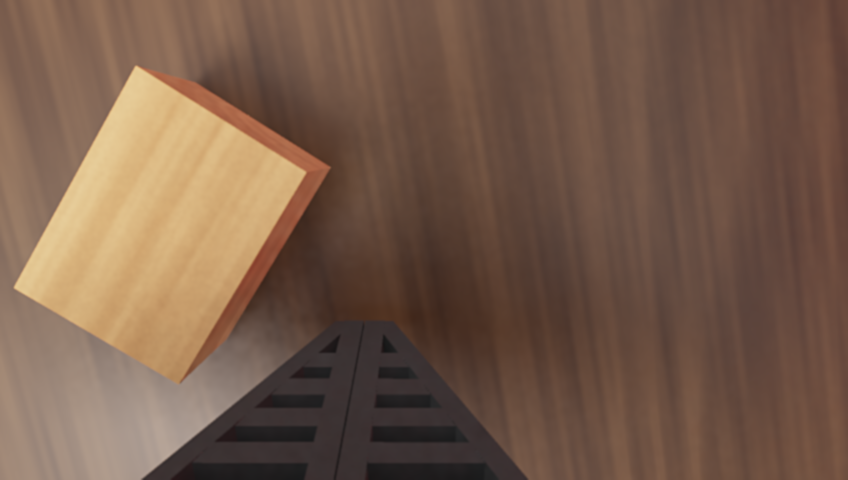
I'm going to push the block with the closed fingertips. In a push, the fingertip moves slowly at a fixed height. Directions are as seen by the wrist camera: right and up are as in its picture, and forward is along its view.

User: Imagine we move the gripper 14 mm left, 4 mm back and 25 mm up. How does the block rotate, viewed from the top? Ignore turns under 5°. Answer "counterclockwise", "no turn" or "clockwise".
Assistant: counterclockwise
